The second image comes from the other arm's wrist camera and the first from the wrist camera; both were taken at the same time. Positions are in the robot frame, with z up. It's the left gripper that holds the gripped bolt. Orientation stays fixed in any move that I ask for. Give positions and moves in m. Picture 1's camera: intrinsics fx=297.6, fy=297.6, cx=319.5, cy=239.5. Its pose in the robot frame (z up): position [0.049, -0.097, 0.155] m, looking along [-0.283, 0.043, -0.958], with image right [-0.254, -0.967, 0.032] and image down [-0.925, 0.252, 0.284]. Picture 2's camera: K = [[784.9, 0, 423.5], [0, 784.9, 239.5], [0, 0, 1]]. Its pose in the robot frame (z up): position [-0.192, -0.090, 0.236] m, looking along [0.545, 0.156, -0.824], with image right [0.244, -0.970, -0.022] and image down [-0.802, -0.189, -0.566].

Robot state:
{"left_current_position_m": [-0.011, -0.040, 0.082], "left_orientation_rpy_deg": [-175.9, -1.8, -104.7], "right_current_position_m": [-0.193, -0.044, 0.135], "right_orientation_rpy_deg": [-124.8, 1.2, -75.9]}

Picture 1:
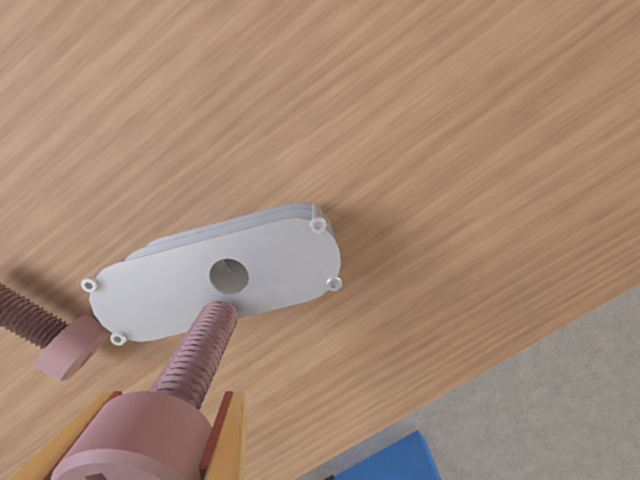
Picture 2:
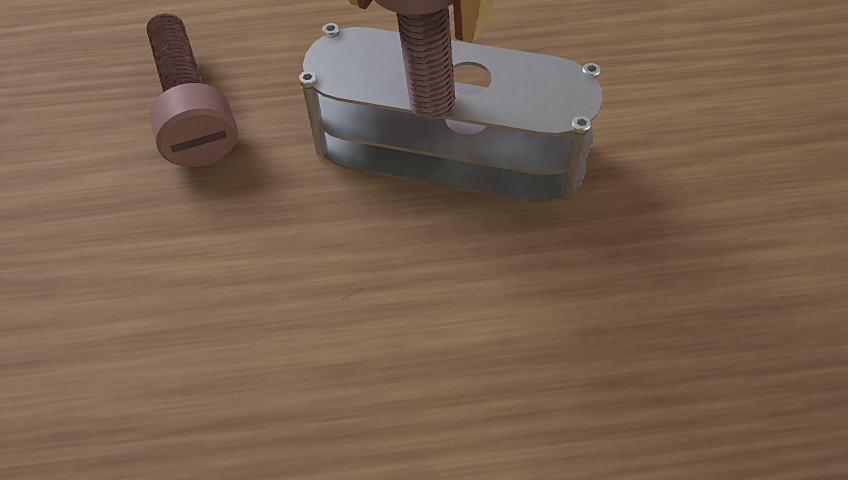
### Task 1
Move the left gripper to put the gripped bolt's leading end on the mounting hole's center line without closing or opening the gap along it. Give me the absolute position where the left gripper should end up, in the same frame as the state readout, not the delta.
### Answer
[0.004, -0.049, 0.082]
